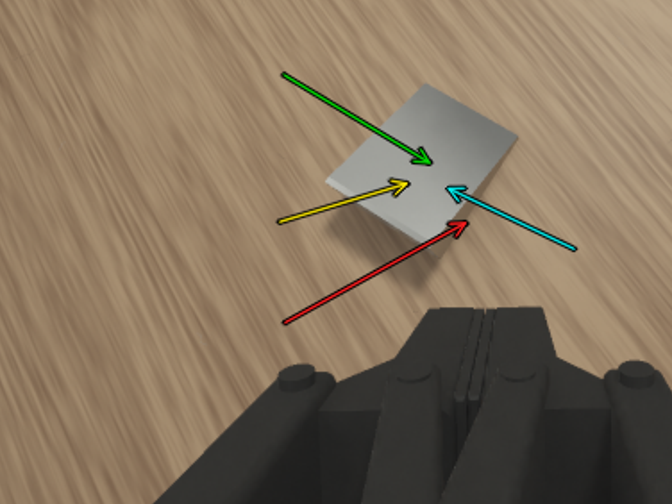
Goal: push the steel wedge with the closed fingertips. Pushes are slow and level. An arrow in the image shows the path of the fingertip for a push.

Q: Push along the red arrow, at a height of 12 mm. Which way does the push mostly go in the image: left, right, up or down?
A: right

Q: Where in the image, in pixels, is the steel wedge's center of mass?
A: [418, 177]

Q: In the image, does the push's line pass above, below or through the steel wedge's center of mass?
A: Below it

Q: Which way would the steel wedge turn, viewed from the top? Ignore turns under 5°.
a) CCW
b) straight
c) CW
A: a
